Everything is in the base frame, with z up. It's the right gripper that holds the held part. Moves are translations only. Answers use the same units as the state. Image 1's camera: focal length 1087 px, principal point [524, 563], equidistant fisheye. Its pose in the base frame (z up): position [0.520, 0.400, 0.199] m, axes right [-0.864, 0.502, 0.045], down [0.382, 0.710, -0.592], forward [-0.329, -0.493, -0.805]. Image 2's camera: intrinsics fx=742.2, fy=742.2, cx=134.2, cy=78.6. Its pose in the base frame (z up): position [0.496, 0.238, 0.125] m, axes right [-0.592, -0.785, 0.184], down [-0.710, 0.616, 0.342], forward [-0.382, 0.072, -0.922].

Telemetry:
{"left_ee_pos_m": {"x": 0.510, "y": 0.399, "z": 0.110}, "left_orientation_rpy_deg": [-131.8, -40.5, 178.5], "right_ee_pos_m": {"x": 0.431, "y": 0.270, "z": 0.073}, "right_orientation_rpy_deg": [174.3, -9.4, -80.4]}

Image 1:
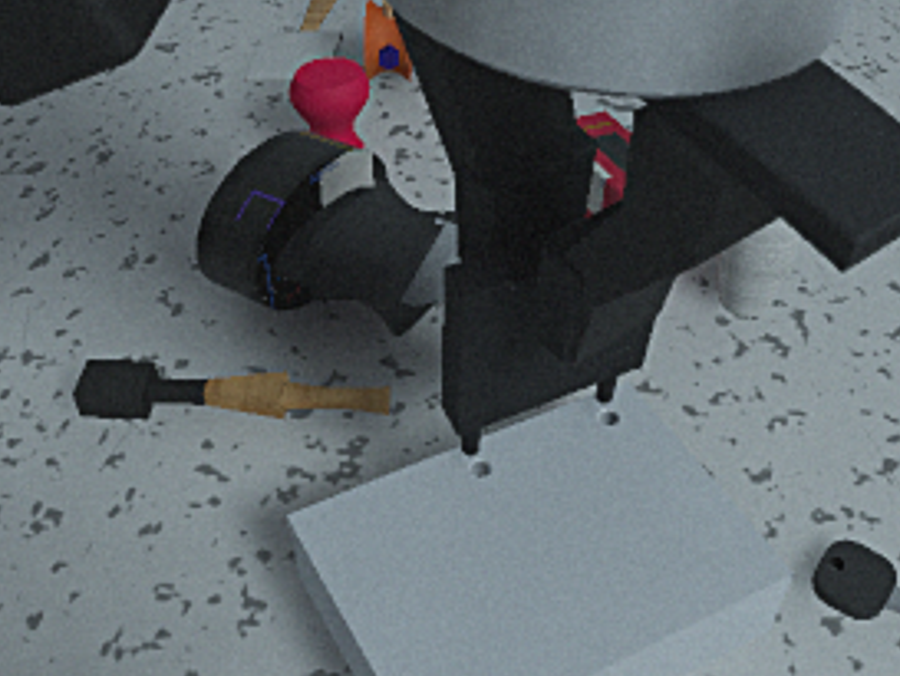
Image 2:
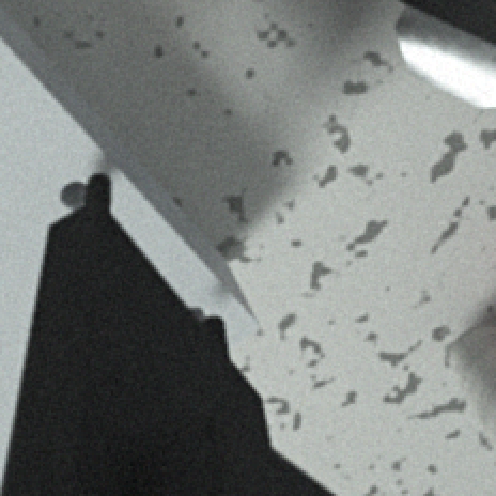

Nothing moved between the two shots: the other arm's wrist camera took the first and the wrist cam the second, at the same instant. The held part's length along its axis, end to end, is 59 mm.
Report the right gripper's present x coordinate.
0.431
